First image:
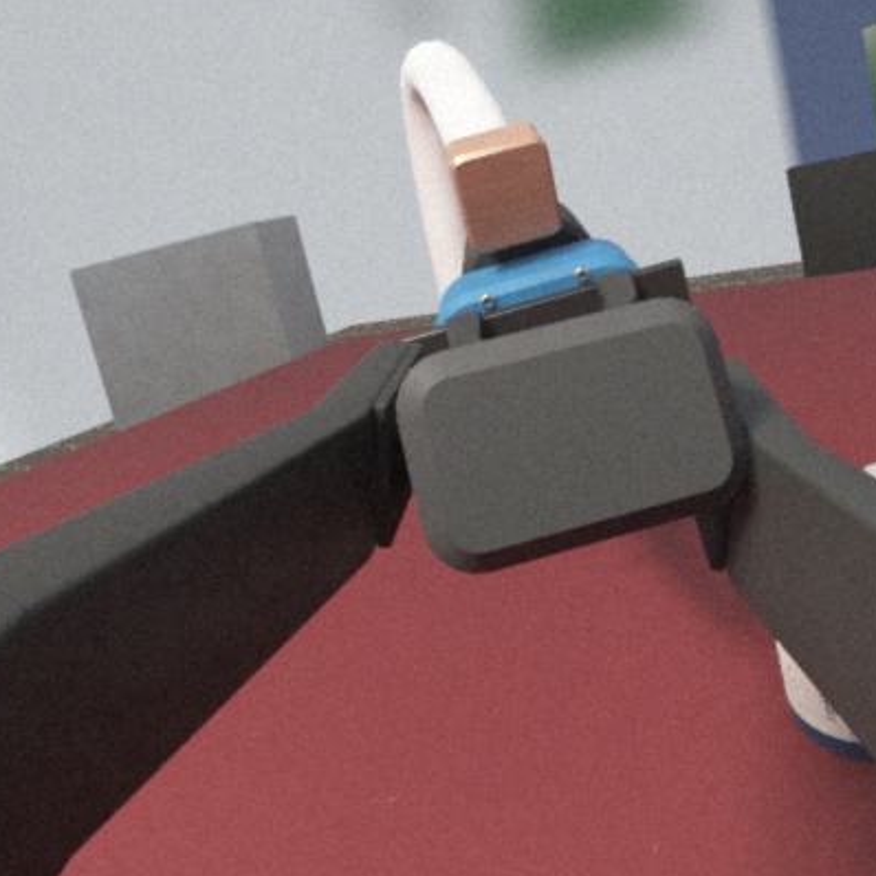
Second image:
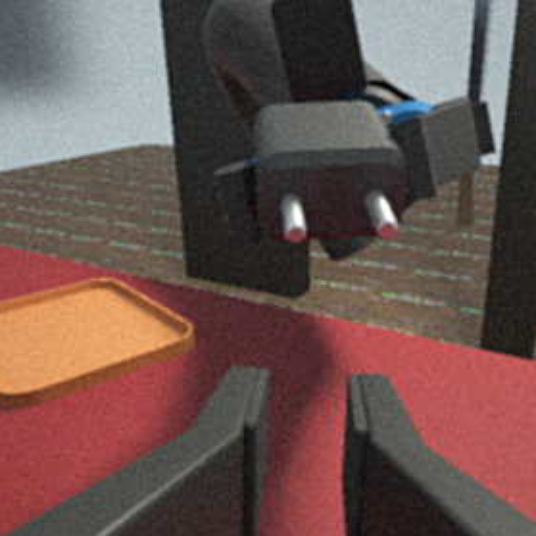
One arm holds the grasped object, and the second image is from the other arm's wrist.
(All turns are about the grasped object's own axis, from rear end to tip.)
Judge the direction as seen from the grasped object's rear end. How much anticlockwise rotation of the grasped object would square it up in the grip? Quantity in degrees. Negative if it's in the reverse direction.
-17.1
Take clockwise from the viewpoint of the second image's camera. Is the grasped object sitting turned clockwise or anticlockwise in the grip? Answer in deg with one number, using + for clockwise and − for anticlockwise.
17.1
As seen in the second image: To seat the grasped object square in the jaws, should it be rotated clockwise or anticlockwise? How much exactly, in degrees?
17.1 degrees anticlockwise
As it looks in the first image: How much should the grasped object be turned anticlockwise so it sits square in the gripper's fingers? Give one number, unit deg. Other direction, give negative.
-17.1
